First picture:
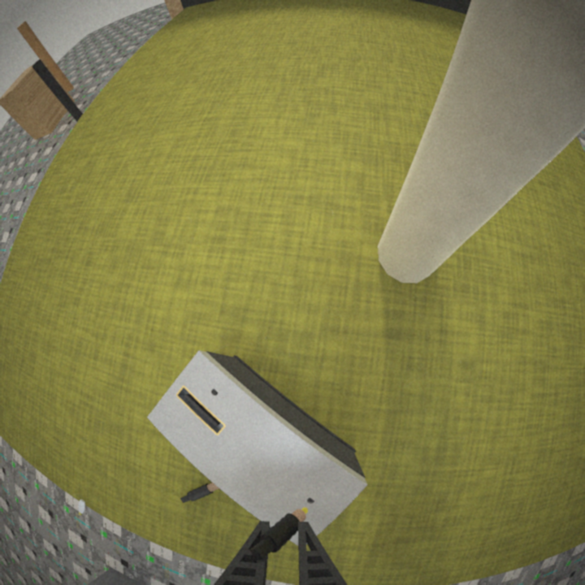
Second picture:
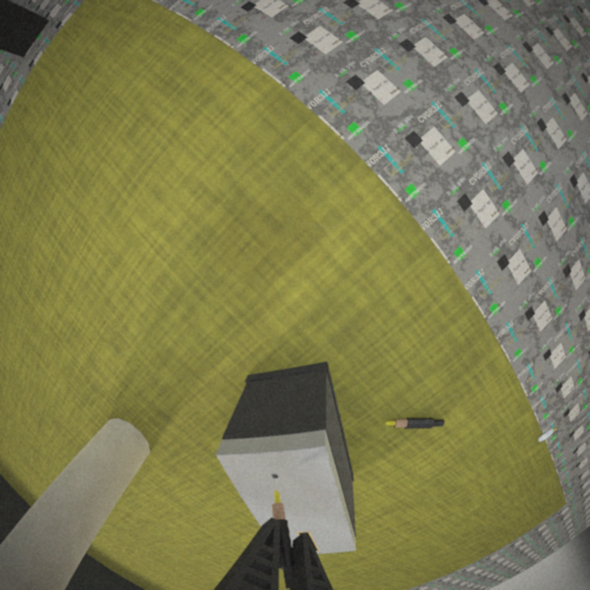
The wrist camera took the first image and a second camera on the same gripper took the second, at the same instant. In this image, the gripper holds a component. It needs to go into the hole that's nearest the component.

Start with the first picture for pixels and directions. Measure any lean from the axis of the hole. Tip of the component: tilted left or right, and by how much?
Right by 19°

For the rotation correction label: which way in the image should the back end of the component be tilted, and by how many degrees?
Right, 19°

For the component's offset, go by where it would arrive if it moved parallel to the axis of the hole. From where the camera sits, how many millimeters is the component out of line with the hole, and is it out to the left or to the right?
1.9 mm, to the left

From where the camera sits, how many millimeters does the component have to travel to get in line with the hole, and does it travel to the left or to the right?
1.9 mm, to the right

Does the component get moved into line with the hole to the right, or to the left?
right
